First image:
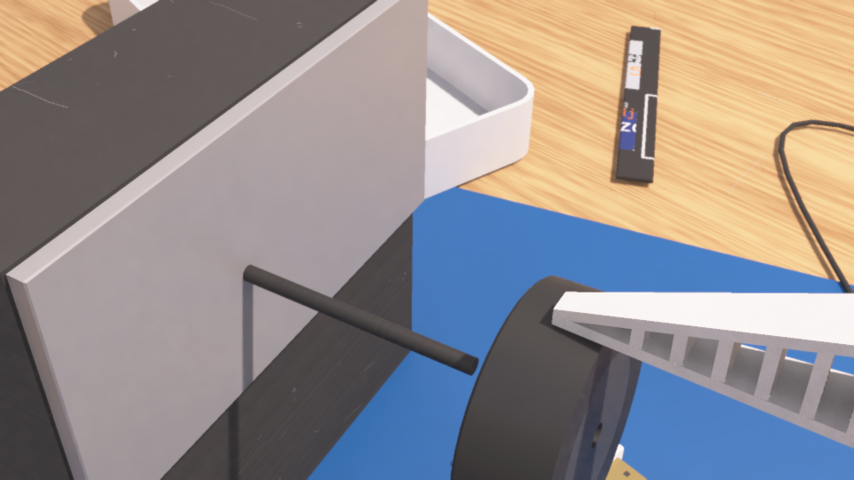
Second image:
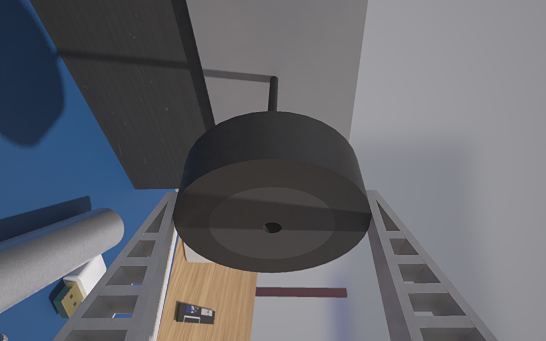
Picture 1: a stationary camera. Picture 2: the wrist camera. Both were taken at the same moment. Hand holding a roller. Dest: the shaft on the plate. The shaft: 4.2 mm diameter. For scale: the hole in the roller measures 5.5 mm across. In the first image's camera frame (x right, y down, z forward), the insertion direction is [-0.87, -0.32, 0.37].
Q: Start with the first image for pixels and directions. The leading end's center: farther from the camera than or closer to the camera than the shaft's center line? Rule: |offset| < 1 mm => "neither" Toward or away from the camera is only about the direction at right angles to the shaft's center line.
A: Closer

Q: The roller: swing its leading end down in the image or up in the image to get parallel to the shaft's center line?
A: Up

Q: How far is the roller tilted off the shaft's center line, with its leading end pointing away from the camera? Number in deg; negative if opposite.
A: 2
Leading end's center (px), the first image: (511, 402)
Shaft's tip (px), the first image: (474, 366)
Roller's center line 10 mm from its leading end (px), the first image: (555, 419)
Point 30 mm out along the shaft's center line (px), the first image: (603, 420)
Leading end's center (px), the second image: (271, 178)
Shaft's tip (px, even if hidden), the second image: (268, 167)
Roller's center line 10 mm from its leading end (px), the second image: (271, 203)
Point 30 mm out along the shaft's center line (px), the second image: (264, 238)
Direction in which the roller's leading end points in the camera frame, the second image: [0.00, -0.71, 0.70]
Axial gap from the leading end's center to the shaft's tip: 12.0 mm
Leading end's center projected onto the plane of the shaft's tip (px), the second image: (272, 153)
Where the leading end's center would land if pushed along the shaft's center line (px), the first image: (460, 380)

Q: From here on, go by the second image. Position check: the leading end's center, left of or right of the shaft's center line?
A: Right

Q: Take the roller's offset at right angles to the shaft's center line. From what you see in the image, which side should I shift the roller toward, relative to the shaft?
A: The left
